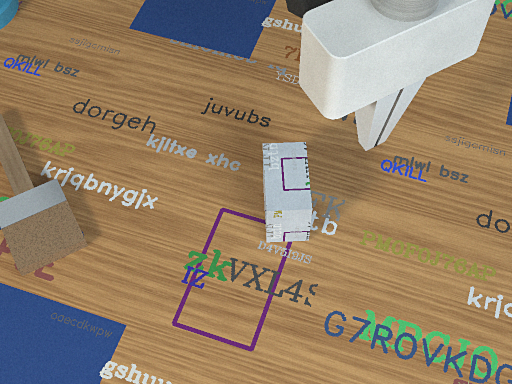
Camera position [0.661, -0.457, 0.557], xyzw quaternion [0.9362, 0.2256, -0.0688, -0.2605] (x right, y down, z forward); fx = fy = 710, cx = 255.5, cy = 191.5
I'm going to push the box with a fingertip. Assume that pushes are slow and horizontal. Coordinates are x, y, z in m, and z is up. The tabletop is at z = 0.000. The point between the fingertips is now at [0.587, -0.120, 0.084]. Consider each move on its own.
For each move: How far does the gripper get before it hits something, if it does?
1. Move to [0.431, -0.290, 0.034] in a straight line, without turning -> All the way
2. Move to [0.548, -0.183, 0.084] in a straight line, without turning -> All the way
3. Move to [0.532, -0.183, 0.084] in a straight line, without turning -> All the way
